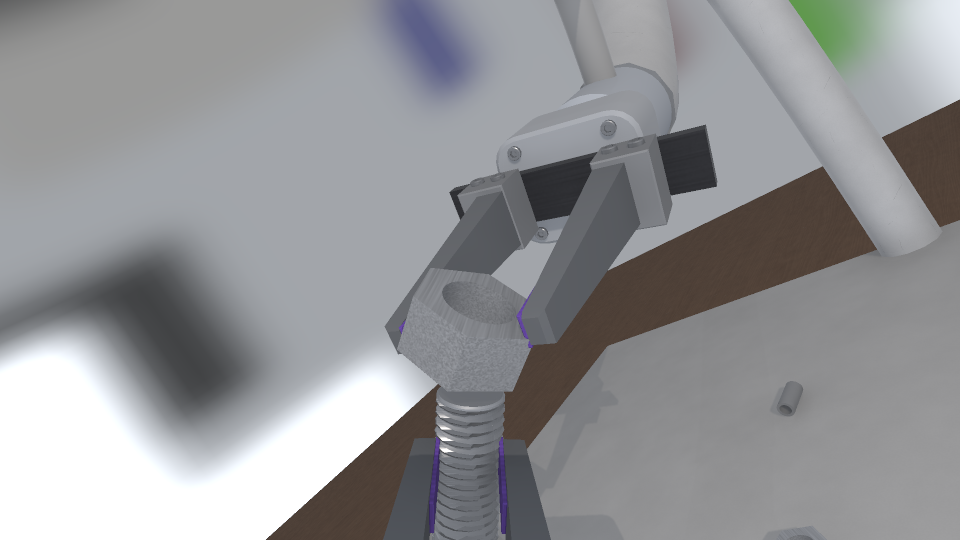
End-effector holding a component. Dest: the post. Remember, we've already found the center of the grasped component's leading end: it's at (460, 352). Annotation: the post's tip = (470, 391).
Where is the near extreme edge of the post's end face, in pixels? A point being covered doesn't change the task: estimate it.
(470, 406)
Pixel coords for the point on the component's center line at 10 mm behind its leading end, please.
(474, 315)
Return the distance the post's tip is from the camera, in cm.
12.3 cm
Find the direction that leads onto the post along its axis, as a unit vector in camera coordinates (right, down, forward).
[-0.04, 0.98, 0.20]
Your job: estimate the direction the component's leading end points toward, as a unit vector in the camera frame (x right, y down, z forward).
[-0.31, 0.86, 0.40]
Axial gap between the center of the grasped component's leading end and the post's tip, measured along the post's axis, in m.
0.009 m
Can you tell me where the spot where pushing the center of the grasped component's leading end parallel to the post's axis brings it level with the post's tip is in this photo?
(459, 391)
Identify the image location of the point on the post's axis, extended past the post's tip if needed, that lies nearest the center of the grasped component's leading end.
(472, 353)
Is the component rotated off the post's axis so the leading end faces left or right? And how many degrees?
15° left
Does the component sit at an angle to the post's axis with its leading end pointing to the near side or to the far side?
Far side
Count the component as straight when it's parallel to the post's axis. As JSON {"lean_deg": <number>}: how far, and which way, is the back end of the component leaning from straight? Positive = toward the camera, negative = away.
{"lean_deg": 13}
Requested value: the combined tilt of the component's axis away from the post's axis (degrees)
20
